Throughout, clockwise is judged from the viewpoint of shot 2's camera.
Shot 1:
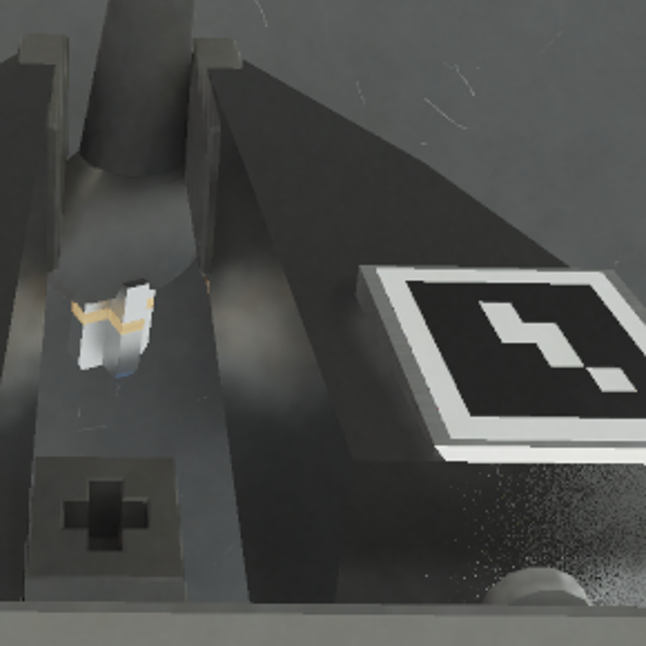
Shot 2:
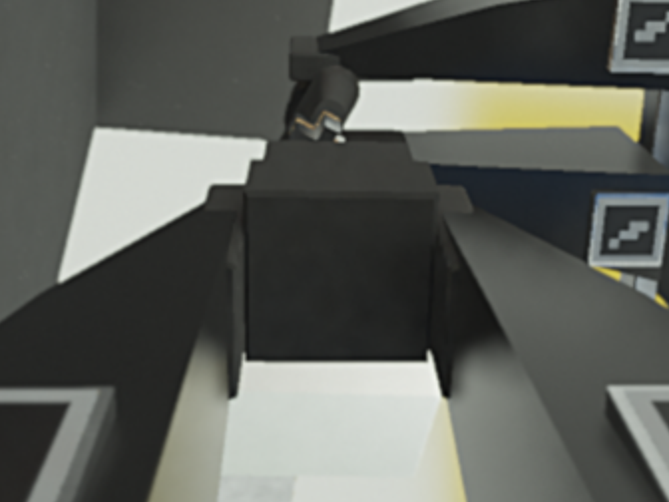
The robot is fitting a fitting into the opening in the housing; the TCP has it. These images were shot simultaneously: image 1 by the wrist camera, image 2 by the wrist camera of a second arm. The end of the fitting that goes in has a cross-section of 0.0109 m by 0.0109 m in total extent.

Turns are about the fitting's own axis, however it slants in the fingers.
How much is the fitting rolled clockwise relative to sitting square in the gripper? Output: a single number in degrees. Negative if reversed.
29
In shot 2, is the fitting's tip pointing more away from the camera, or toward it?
Toward
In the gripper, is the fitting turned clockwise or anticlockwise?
Clockwise
